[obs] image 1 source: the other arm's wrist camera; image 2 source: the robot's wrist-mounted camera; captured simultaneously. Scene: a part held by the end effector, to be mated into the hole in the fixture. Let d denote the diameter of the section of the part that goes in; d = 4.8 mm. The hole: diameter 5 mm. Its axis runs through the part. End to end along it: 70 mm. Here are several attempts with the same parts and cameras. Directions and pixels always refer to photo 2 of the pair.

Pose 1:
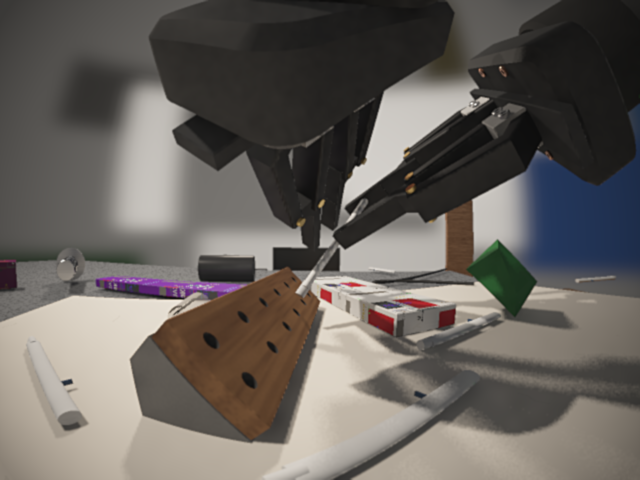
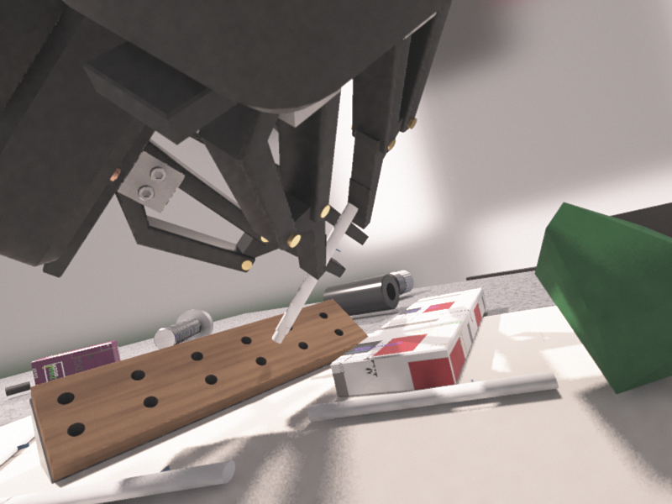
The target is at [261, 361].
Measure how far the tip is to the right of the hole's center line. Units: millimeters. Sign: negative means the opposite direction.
3.6

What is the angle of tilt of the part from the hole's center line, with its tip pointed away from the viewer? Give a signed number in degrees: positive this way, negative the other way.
-28

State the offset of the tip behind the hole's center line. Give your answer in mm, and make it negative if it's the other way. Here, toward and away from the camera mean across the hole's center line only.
10.1

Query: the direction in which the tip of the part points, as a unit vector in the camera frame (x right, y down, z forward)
[-0.49, 0.87, 0.02]

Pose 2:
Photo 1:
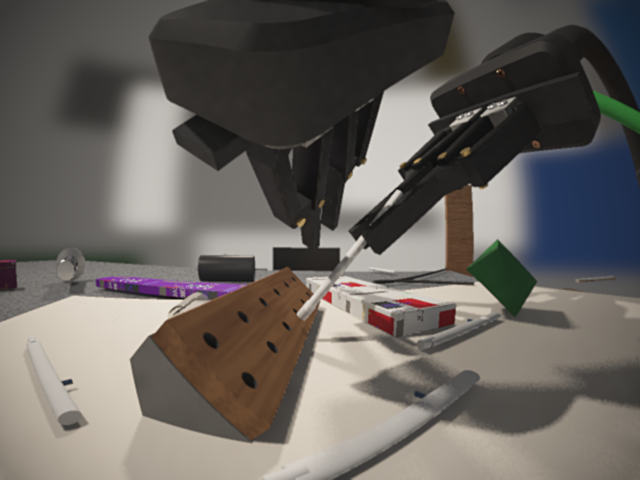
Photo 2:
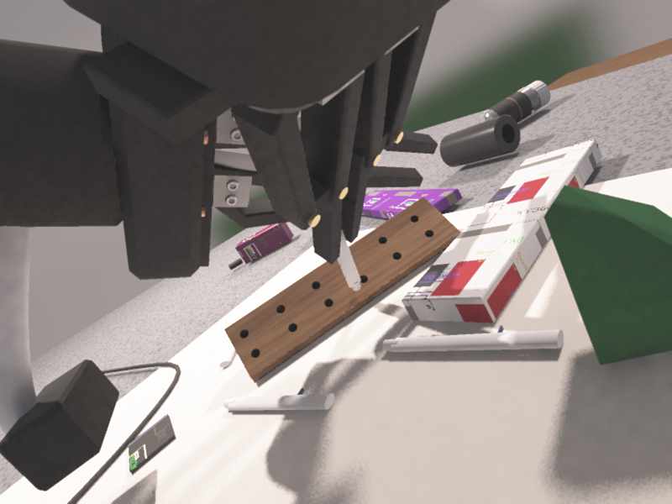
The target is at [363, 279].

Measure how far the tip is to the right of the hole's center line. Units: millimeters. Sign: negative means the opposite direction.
-4.7

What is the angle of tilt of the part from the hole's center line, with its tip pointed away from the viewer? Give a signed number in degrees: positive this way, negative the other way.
-6

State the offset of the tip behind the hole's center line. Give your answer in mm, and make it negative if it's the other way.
-4.9

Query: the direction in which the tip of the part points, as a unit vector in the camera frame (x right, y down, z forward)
[0.23, 0.56, 0.80]

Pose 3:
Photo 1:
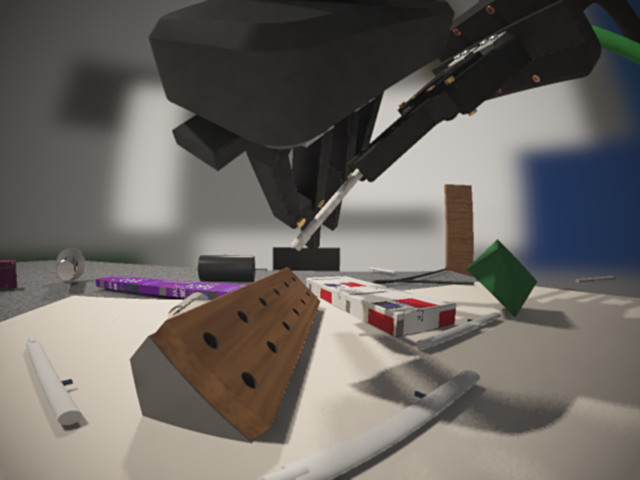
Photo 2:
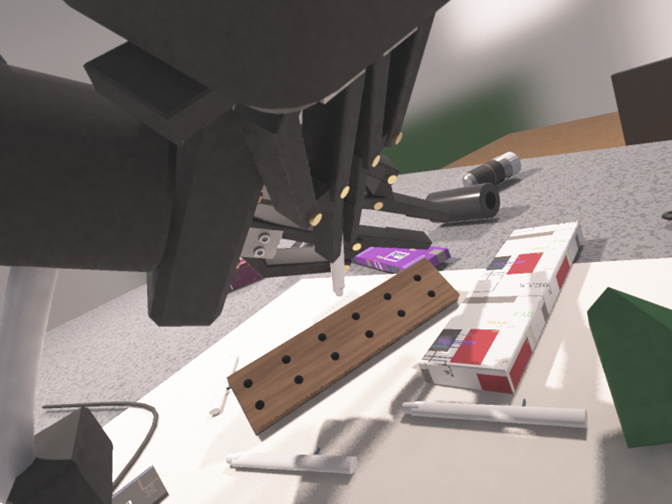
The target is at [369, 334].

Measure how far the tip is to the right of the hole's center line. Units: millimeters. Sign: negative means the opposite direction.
-19.3

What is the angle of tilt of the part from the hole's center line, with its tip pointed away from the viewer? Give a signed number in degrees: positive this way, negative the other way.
-3

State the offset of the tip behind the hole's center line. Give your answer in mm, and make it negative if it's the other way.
11.5

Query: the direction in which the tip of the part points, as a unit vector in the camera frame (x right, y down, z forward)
[0.04, 0.60, 0.80]

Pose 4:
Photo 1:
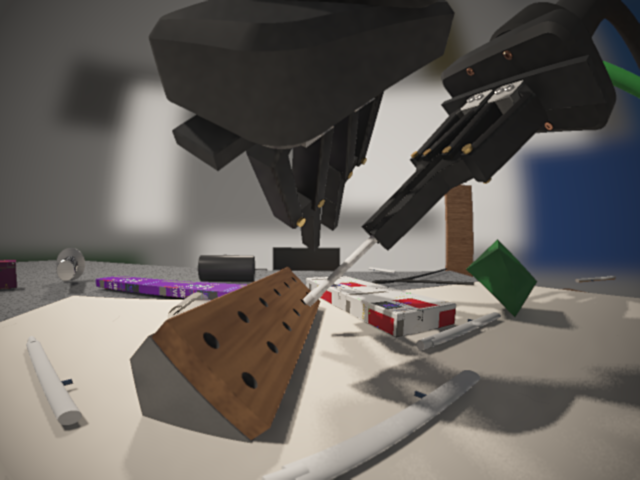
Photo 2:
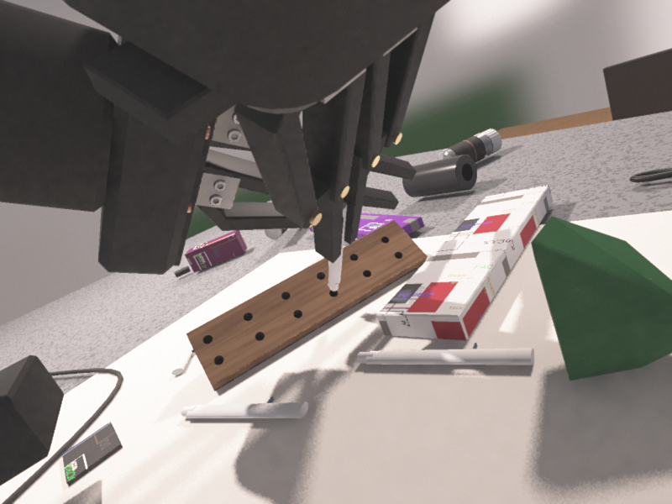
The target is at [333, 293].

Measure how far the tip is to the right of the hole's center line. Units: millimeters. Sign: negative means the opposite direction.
0.0

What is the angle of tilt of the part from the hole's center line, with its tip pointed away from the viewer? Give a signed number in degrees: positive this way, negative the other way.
0

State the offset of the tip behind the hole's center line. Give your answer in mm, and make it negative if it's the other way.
0.0

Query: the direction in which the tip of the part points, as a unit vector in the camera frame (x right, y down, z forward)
[-0.03, 0.54, 0.84]
